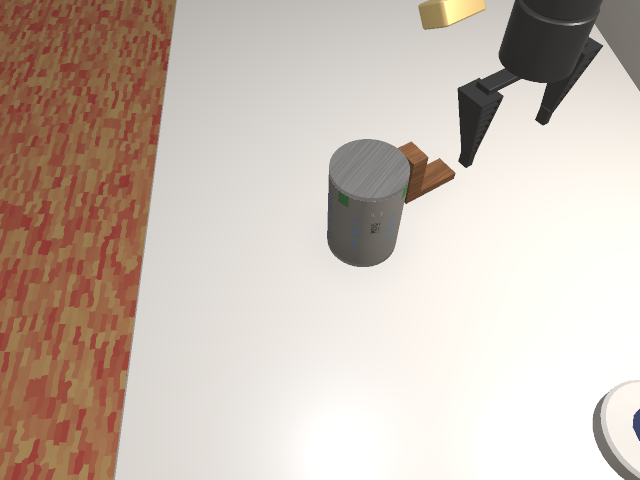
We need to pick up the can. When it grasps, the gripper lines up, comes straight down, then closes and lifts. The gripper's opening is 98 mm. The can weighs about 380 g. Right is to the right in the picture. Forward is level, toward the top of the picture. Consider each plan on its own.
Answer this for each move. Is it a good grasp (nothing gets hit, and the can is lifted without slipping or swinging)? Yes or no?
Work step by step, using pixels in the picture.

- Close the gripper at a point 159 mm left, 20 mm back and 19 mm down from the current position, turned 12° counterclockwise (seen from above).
Open fingertips: (310, 195) and (377, 144)
Their height above the table: 72 mm
Way in: clear.
The fingers overlap it by 38 mm from their tips.
They meet a corner or a slope.
That's too steep for friction to hold.
Answer: No

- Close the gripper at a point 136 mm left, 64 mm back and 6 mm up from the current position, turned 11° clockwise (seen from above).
Open fingertips: (323, 201) and (418, 169)
Their height above the table: 97 mm
Way in: clear.
The fingers overlap it by 13 mm from their tips.
Width at the pads: 72 mm
Once gripped, the pads press on it about 10° from head-on.
Weight: about 380 g
Center of mass: (365, 205), 11 mm horizontally from the middle of where it's gripped
The pads can hold that.
Answer: Yes
